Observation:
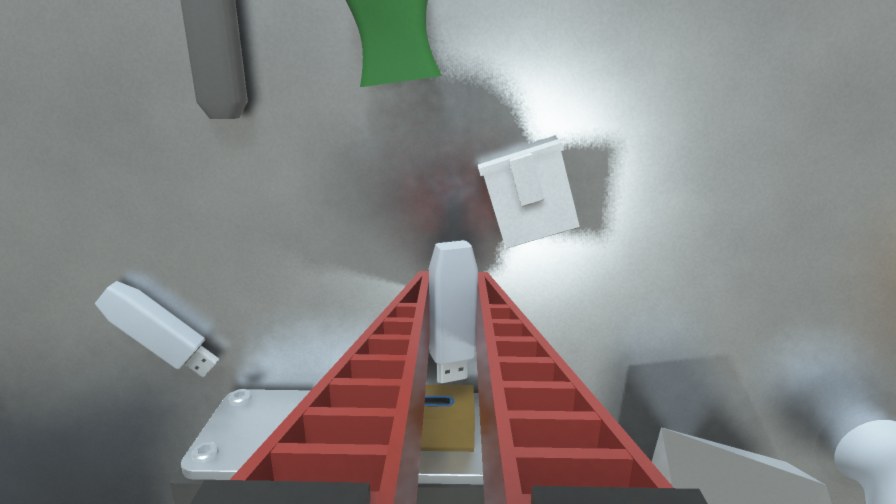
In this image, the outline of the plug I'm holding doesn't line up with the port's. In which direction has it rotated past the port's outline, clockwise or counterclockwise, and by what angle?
Counterclockwise, 19.7°.
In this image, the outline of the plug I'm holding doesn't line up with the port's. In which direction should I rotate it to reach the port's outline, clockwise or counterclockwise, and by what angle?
Clockwise, 19.7°.
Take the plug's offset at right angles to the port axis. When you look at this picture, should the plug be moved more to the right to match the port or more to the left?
left
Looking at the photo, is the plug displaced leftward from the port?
No
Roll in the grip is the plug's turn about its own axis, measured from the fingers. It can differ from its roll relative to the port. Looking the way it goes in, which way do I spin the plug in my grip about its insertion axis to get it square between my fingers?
Clockwise
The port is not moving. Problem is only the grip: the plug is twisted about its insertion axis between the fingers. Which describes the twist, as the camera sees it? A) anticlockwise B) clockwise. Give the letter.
A
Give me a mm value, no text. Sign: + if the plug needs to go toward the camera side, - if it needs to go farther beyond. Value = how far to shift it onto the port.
-4.5
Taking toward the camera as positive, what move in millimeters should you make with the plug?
-4.5 mm
